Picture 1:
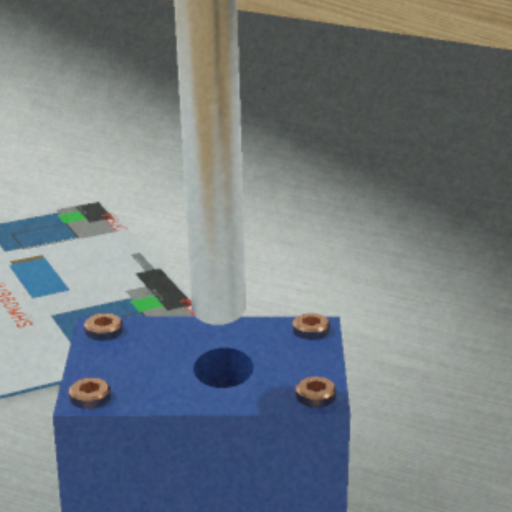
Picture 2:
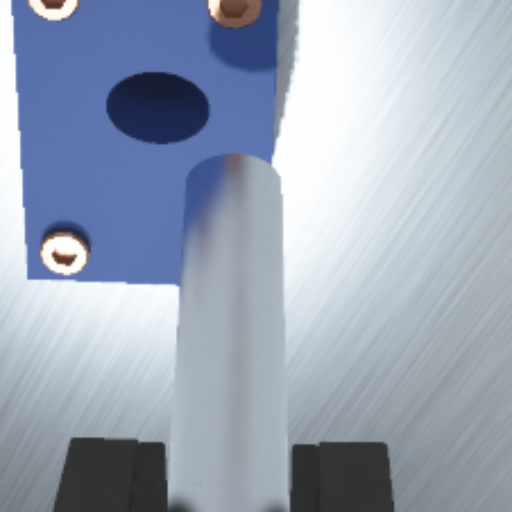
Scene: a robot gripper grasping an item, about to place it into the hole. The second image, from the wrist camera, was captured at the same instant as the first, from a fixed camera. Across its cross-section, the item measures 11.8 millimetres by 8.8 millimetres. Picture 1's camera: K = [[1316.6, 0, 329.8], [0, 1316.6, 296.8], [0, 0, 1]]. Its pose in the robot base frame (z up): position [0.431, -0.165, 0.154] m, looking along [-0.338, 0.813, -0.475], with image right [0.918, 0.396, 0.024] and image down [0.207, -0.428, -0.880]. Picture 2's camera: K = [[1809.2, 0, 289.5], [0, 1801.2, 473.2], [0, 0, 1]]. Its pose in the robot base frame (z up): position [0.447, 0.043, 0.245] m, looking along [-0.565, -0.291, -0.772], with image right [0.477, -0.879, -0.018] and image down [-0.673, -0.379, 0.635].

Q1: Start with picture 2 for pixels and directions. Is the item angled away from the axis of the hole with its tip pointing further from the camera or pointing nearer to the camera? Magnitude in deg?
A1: Nearer, 1.0°
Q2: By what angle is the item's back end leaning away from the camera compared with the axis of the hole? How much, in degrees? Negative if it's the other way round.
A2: 1.0
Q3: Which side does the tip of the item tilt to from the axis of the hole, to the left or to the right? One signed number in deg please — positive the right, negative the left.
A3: -1.9
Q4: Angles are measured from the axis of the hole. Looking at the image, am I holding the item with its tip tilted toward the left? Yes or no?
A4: Yes
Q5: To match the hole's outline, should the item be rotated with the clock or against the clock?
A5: with
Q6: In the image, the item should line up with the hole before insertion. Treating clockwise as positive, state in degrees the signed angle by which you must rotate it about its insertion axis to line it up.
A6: +2.1°
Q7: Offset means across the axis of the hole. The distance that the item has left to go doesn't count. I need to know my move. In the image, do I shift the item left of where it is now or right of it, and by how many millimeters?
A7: Left of it, 10.6 mm
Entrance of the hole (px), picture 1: [223, 367]
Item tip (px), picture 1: [218, 305]
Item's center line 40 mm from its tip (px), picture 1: [208, 67]
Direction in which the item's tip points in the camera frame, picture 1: [-0.01, 0.86, 0.50]
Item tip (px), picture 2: [233, 184]
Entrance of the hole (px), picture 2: [158, 108]
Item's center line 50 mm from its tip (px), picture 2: [228, 446]
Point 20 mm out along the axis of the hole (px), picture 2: [145, 187]
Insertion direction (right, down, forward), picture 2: [0.02, -0.63, 0.77]
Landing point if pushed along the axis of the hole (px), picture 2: [239, 113]
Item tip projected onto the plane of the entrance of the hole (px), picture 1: [220, 400]
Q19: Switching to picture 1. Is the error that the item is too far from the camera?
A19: No
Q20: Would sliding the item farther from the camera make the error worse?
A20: No
